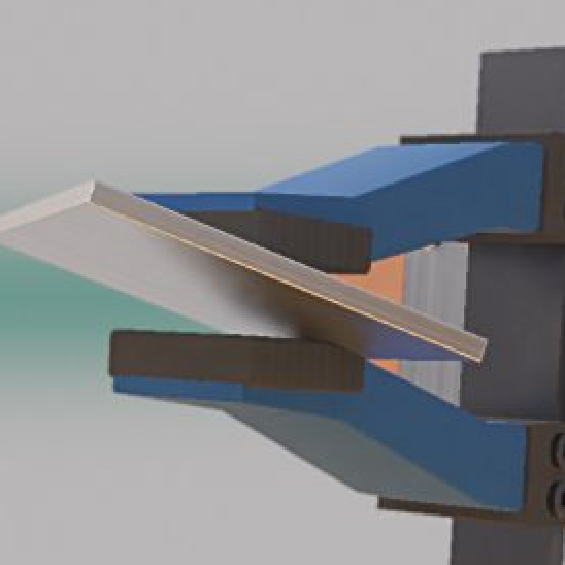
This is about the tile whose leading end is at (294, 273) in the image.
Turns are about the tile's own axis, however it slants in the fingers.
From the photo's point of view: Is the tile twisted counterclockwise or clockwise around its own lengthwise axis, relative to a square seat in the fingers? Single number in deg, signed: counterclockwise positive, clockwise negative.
-17
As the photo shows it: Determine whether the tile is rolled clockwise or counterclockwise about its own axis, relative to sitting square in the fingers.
clockwise
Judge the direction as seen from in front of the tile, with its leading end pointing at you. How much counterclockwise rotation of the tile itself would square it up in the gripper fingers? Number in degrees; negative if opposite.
+17
